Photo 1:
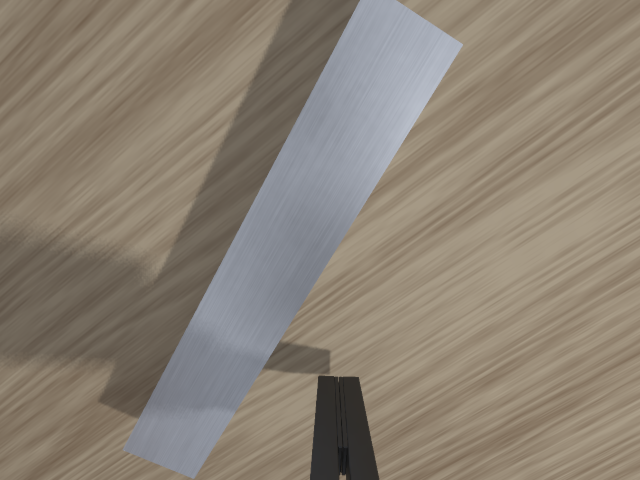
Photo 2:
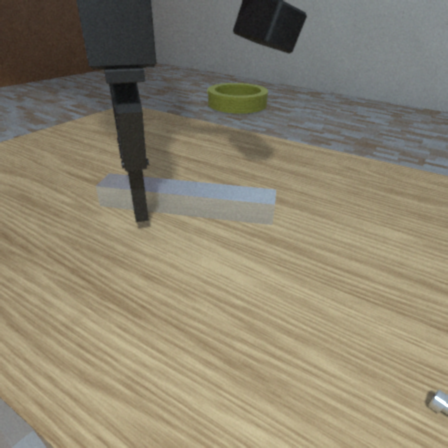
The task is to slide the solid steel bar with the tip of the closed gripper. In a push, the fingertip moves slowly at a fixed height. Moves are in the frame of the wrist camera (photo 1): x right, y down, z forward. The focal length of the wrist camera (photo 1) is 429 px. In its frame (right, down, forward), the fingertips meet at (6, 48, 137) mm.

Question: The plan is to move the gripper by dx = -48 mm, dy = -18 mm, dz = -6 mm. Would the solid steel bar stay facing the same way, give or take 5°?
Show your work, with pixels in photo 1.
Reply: The push goes from (337, 388) to (182, 338).
In photo 1, it goes mostly left.
The center of mass is at (267, 267).
The push's line passes below the center of mass.
Pushing left, below the center of mass, turns it clockwise.
Answer: No
